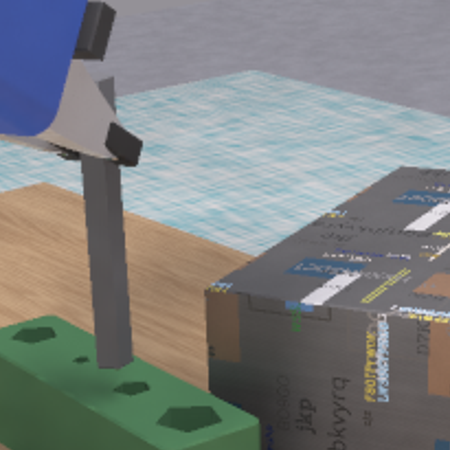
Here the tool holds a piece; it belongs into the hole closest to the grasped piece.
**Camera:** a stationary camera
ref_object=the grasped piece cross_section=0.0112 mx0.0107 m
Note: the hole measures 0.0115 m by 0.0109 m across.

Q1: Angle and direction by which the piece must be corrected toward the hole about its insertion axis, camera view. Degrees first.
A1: 22° clockwise

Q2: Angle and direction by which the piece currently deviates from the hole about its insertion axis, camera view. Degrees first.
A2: 22° counterclockwise

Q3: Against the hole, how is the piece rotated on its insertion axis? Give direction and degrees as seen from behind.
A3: Anticlockwise 22°

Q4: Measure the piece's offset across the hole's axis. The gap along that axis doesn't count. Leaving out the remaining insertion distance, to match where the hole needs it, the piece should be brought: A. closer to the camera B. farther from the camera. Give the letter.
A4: B

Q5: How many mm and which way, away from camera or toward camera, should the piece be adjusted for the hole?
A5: 4.9 mm away from the camera.

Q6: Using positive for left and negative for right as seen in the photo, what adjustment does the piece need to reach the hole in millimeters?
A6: -5.0 mm

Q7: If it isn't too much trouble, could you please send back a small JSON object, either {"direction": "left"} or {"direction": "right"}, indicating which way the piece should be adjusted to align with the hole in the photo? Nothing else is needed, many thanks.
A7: {"direction": "right"}

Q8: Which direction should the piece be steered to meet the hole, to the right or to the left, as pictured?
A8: It should be steered to the right.
